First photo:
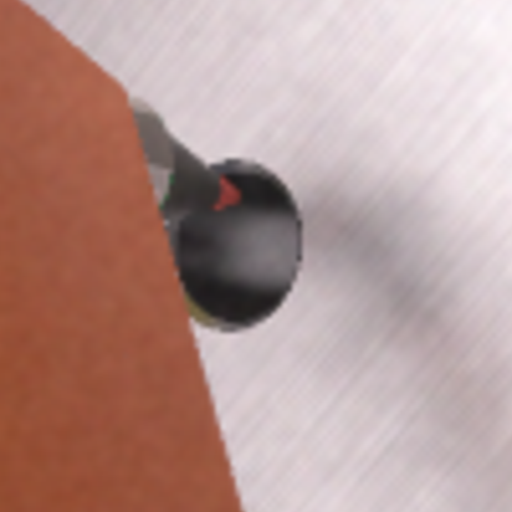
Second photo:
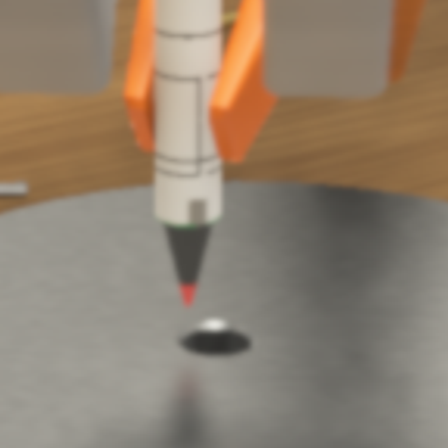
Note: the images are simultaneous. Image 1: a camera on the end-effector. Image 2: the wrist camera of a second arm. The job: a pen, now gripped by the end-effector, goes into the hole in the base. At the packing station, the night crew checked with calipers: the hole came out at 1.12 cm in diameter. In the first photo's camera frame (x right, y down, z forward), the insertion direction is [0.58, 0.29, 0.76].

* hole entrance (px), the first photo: [230, 244]
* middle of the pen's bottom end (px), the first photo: [233, 196]
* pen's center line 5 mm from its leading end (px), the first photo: [195, 187]
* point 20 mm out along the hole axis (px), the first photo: [69, 213]
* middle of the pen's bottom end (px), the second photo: [188, 304]
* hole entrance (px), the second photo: [216, 338]
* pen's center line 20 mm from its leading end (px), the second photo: [187, 183]
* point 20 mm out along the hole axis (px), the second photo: [217, 218]
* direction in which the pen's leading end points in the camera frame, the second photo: [-0.01, 0.97, 0.25]
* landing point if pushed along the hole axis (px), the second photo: [187, 336]
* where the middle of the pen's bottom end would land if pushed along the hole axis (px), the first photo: [272, 205]

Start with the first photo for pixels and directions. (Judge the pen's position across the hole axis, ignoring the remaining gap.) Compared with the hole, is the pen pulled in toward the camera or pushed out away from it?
Pulled in

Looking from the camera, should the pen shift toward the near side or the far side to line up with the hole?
Far side

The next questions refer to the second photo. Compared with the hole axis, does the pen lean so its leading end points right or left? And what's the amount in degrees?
0°
